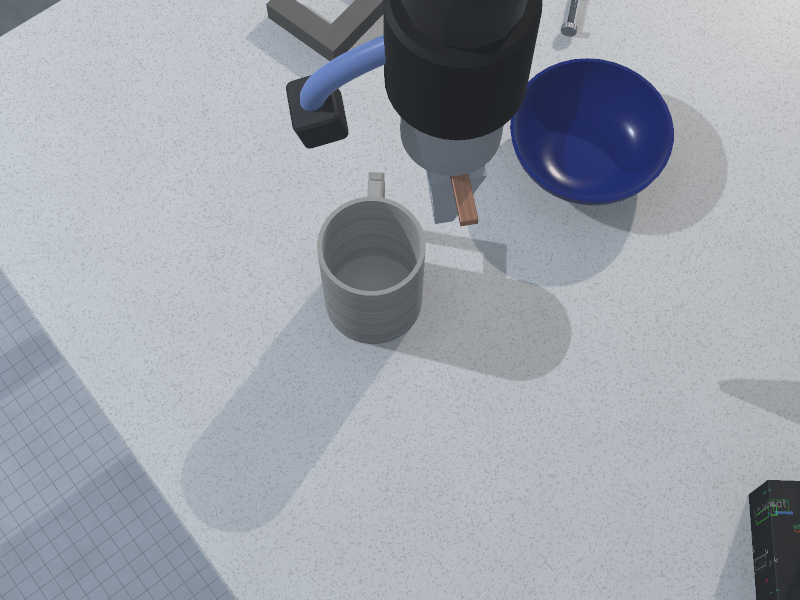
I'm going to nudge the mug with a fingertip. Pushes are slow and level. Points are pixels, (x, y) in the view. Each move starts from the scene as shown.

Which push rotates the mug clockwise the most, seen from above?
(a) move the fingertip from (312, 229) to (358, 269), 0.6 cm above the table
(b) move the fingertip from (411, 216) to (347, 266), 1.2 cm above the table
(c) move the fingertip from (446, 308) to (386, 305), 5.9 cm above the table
(c)
